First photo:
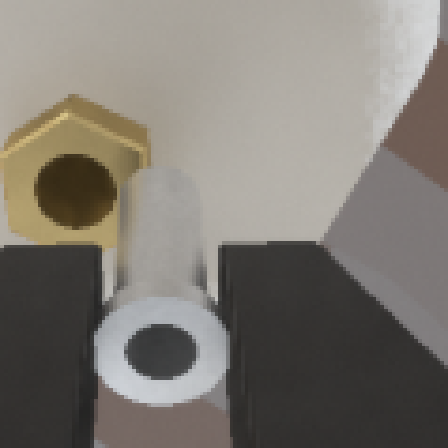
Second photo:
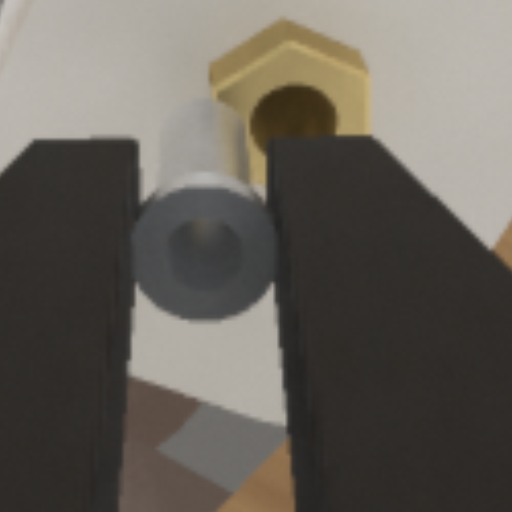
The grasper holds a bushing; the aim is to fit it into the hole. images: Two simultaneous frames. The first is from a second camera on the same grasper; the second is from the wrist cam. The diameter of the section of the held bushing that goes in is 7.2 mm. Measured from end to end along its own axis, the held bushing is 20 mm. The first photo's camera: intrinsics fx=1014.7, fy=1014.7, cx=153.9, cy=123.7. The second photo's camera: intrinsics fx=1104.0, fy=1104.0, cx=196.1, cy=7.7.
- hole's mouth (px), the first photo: [75, 191]
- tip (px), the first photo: [160, 201]
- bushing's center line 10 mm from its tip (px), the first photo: [160, 270]
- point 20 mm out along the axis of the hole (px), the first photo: [40, 310]
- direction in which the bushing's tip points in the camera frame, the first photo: [0.00, -0.47, 0.88]
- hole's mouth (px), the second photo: [293, 124]
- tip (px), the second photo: [203, 139]
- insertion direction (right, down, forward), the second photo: [-0.05, -0.38, 0.93]
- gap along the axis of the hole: 2 mm
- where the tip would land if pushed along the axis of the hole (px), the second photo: [201, 128]
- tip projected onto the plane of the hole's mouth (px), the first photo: [161, 191]
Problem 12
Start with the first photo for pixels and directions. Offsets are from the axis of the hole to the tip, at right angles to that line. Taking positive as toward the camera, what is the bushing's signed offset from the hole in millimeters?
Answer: +2 mm
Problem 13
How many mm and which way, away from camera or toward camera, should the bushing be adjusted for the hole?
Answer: 2 mm away from the camera.
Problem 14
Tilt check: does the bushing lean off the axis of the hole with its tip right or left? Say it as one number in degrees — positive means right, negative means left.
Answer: -4
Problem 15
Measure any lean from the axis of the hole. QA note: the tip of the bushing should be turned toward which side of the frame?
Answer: Right
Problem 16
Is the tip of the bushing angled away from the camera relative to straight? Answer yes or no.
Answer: no
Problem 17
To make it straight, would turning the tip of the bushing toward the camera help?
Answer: No
